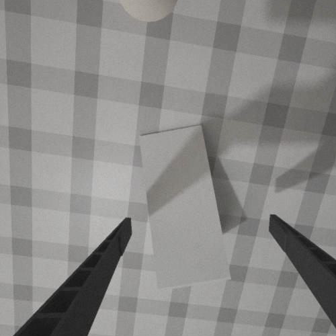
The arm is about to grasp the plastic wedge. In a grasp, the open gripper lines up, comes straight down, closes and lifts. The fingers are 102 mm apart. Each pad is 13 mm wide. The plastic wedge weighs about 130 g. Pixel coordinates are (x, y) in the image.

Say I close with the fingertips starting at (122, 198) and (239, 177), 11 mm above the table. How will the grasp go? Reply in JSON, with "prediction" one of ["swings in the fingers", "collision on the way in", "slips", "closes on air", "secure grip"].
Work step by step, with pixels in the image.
Way in: clear.
The fingers overlap it by 15 mm from their tips.
Width at the pads: 53 mm
Once gripped, the pads press on it head-on.
Weight: about 130 g
Center of mass: (185, 214), 22 mm horizontally from the middle of where it's gripped
The pads can hold that.
Answer: {"prediction": "secure grip"}
